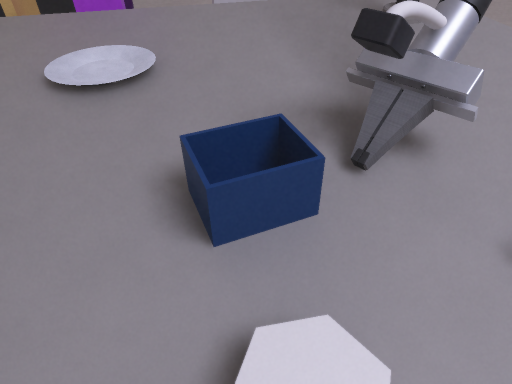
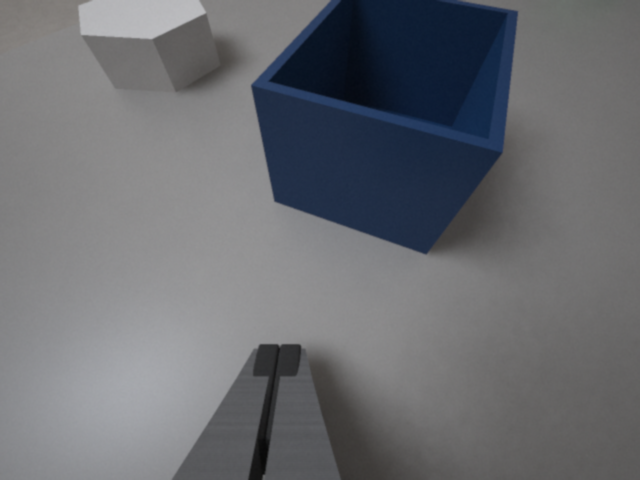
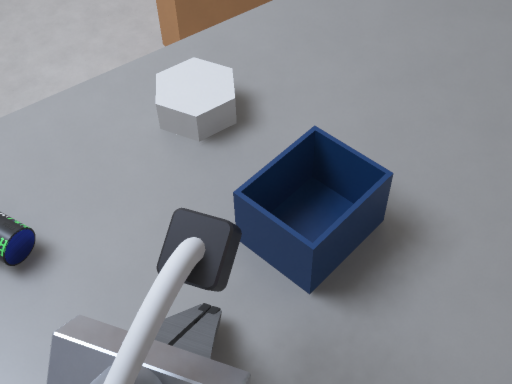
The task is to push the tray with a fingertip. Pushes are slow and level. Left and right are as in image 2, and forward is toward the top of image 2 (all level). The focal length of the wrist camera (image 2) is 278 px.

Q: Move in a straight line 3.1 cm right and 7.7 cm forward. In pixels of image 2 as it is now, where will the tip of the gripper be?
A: (357, 187)

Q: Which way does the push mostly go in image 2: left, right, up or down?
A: up

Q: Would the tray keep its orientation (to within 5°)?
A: Yes

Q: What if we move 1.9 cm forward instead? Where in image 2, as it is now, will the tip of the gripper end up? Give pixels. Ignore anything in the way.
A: (284, 304)
